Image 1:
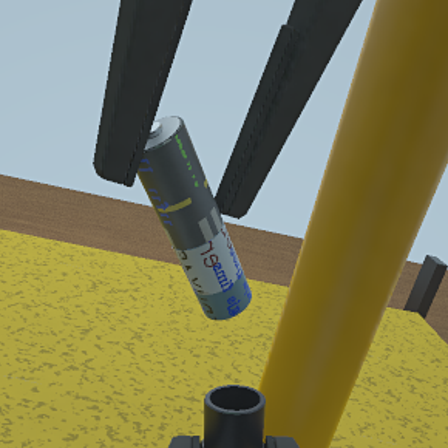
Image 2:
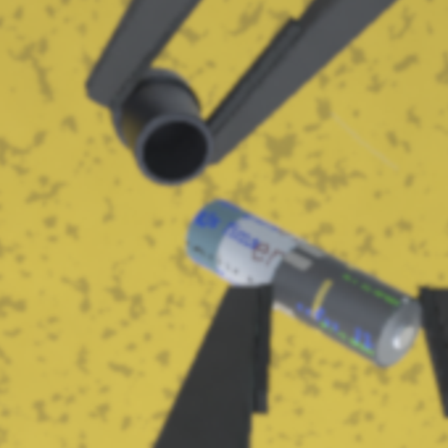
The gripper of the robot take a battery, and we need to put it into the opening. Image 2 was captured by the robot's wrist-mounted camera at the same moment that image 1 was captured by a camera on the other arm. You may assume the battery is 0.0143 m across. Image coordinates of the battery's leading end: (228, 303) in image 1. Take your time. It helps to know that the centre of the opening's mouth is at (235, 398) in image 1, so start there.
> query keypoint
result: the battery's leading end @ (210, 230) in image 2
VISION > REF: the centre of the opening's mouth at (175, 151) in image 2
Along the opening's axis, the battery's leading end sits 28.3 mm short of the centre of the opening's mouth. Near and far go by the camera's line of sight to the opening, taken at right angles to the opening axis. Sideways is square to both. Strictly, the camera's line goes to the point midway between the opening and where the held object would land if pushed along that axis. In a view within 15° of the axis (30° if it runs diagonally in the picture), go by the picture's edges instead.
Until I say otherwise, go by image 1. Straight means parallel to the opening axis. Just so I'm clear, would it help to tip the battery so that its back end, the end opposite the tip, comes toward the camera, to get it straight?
No

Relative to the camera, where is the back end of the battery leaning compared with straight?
Toward the camera

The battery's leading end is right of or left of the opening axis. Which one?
Left

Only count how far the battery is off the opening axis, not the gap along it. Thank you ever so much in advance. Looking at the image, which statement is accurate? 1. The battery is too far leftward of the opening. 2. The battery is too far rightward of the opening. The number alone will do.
1

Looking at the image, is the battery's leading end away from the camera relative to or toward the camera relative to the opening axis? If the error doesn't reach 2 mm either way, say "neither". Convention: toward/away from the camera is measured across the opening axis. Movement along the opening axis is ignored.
Away

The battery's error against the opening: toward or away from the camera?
Away

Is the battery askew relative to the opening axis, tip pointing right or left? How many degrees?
21° right

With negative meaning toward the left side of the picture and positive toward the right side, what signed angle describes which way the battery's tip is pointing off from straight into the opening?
+21°
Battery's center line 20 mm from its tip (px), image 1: (202, 244)
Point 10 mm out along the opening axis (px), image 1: (236, 367)
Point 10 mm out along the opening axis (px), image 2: (186, 171)
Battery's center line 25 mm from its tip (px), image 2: (298, 278)
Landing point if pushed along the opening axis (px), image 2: (177, 167)
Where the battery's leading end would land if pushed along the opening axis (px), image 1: (224, 393)

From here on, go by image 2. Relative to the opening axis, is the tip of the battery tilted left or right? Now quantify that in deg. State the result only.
26° left

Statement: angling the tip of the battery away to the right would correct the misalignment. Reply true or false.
true

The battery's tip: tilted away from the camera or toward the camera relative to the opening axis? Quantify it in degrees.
11° toward
